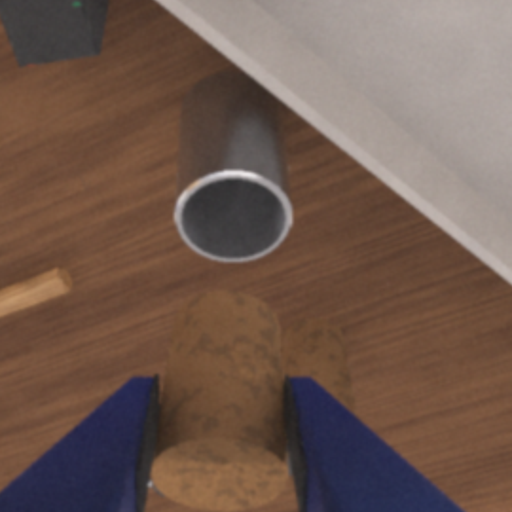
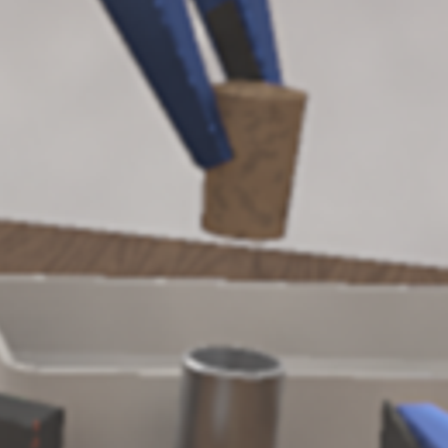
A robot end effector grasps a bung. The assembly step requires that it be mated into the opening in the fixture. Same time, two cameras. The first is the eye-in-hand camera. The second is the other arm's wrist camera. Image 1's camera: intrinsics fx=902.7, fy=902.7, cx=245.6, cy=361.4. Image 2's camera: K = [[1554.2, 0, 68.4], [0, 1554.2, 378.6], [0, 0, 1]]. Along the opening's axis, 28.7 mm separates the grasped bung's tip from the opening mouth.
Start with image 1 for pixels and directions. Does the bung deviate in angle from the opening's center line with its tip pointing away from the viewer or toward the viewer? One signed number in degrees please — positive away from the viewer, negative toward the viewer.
-1.3
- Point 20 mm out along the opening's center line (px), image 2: (244, 270)
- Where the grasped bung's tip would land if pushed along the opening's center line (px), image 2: (229, 360)
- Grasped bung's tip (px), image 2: (242, 231)
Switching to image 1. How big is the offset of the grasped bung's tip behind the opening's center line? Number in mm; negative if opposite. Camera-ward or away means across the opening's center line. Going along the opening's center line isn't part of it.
-1
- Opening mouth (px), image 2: (234, 359)
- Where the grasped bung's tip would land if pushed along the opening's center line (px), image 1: (226, 218)
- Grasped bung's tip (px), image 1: (226, 327)
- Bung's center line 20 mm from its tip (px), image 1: (221, 422)
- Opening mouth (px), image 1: (233, 220)
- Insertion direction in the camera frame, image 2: [-0.07, 0.95, 0.29]
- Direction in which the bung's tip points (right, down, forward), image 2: [-0.07, 0.94, 0.33]
